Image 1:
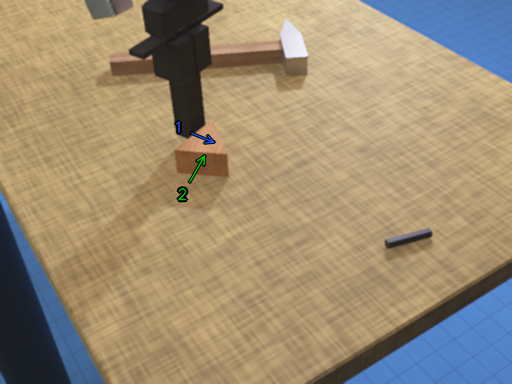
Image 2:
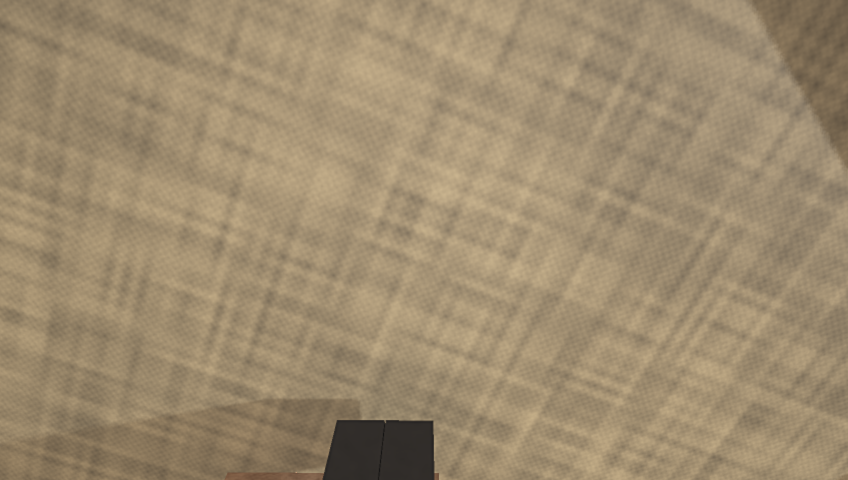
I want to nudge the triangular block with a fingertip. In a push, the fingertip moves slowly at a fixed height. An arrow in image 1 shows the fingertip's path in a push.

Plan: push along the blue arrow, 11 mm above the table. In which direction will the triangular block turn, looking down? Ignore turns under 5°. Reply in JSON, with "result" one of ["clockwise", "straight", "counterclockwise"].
{"result": "clockwise"}
